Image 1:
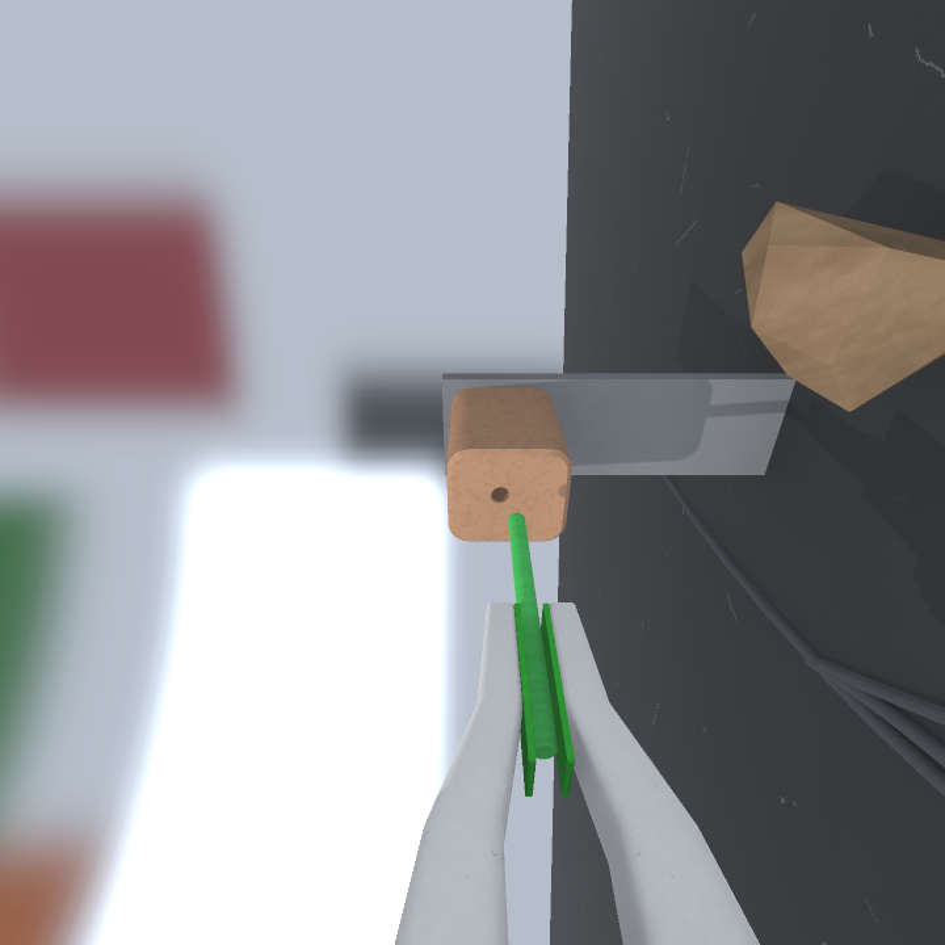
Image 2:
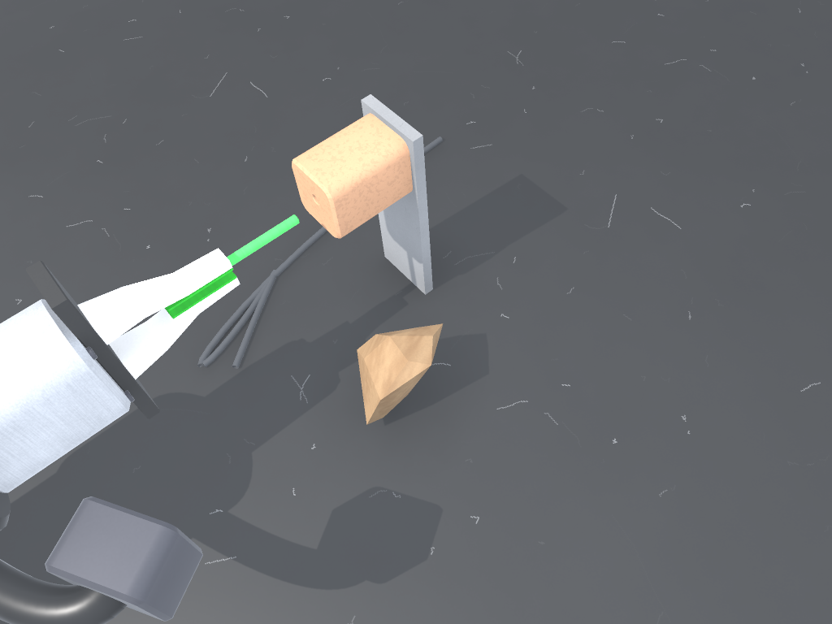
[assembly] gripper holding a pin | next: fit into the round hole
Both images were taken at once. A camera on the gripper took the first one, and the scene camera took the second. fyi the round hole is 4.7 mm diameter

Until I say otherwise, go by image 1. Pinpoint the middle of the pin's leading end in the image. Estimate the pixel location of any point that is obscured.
(516, 518)
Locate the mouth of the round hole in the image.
(500, 495)
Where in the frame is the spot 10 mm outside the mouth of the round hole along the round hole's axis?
(502, 518)
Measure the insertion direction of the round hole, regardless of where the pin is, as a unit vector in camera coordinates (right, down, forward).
[0.00, -0.52, 0.86]
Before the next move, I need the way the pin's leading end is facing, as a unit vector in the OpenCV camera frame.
[0.00, -0.52, 0.86]
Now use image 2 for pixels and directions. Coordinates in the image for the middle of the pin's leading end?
(297, 218)
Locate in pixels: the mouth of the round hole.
(315, 199)
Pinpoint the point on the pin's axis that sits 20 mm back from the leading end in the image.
(257, 243)
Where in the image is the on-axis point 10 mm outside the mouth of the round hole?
(296, 211)
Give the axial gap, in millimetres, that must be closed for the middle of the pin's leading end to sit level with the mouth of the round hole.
11 mm
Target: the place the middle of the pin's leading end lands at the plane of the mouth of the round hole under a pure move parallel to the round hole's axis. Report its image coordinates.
(317, 205)
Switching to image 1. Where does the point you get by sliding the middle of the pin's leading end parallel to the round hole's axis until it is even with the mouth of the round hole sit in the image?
(513, 494)
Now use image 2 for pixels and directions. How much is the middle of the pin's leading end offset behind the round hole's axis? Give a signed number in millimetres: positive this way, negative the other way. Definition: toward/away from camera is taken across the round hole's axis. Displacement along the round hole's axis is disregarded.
2
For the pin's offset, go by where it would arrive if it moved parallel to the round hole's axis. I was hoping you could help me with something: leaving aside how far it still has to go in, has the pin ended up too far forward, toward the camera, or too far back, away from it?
back
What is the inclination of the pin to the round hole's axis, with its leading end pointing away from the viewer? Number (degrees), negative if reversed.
0.0
